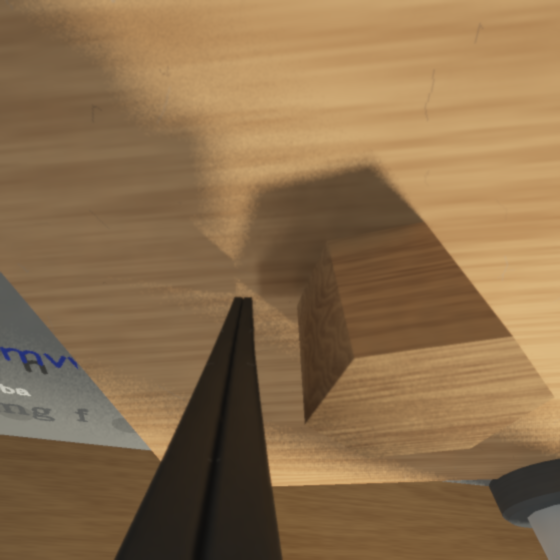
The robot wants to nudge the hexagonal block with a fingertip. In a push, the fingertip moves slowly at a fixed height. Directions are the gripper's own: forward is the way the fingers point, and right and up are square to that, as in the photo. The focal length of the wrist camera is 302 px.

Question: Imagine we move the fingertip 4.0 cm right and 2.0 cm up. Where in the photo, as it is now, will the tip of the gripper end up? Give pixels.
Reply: (385, 260)

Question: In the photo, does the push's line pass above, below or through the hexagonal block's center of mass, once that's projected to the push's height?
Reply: Above it

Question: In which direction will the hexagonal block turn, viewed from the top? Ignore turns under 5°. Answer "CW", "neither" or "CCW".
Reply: CW
